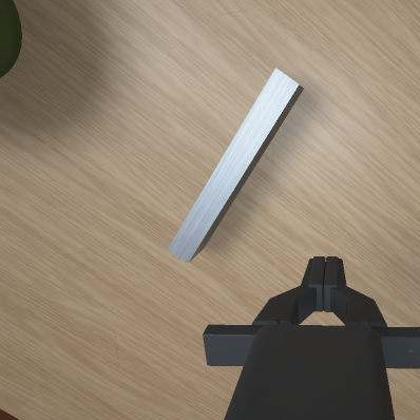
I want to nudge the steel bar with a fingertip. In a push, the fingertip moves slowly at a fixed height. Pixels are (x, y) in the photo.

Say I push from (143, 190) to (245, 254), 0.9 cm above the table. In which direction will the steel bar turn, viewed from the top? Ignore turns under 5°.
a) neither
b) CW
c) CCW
c
